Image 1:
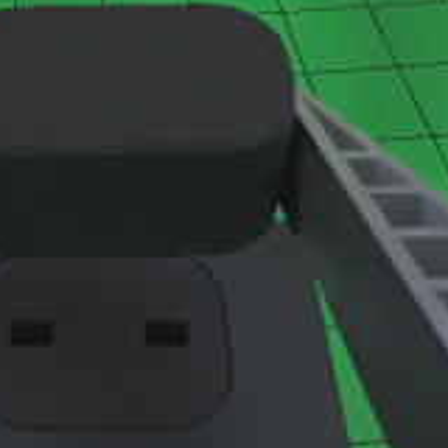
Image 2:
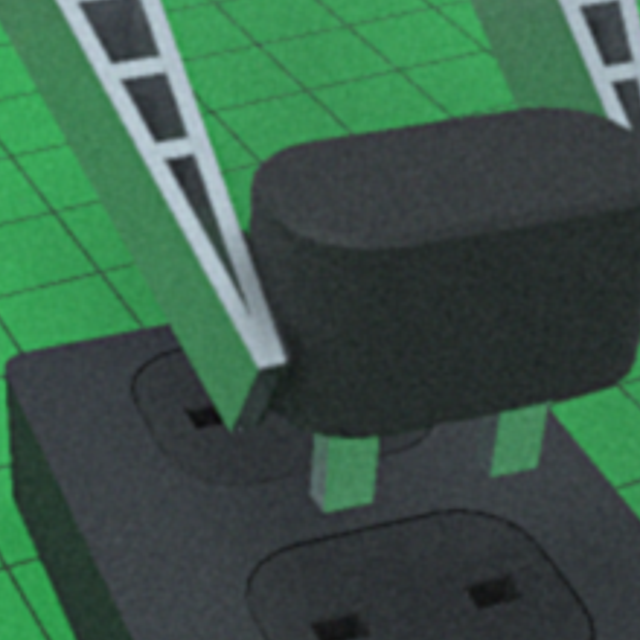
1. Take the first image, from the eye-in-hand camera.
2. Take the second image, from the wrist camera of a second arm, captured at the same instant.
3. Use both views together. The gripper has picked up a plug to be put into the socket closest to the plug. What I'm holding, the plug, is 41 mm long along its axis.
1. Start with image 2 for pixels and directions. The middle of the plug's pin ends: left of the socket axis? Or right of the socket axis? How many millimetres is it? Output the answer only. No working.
Left, 1.8 mm
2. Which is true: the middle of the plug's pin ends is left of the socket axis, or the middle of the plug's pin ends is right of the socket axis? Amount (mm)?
Left, 1.8 mm
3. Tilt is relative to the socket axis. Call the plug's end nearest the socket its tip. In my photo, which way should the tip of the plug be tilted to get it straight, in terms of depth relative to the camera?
Away from the camera
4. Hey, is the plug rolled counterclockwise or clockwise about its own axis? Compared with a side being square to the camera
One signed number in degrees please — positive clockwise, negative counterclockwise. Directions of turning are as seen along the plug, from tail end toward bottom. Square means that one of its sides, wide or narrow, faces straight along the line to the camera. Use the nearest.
-30
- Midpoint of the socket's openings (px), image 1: (99, 331)
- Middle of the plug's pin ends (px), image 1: (113, 249)
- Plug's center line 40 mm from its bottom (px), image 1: (114, 73)
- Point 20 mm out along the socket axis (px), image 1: (100, 255)
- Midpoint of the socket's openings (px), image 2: (418, 609)
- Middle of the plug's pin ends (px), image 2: (424, 483)
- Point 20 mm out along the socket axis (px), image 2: (438, 492)
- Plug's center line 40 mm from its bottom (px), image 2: (462, 174)
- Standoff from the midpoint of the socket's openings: 21.6 mm
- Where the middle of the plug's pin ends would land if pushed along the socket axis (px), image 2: (403, 611)
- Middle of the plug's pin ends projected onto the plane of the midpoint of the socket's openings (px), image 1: (111, 333)
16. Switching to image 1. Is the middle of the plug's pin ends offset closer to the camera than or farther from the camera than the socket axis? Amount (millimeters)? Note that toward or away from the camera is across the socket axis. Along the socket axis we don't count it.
Closer, 0.2 mm
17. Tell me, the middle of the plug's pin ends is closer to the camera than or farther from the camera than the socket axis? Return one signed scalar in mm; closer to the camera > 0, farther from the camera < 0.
0.2
